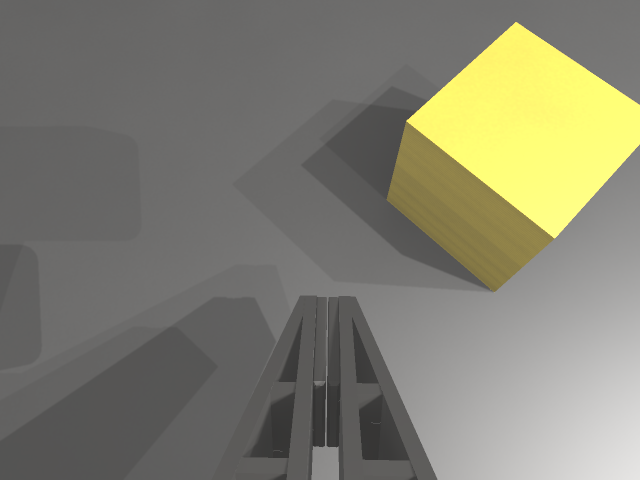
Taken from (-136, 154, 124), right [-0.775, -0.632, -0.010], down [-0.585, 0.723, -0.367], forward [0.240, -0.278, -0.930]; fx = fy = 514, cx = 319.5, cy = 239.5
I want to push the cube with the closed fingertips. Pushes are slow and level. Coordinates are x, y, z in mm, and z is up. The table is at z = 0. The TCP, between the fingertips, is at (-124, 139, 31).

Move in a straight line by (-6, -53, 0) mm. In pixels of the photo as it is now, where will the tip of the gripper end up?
(512, 146)

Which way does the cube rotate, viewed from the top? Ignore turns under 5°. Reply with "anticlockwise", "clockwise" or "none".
none

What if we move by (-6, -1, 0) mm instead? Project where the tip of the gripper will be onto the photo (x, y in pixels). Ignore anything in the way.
(355, 341)

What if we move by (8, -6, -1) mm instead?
(315, 274)

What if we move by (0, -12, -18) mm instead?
(360, 299)
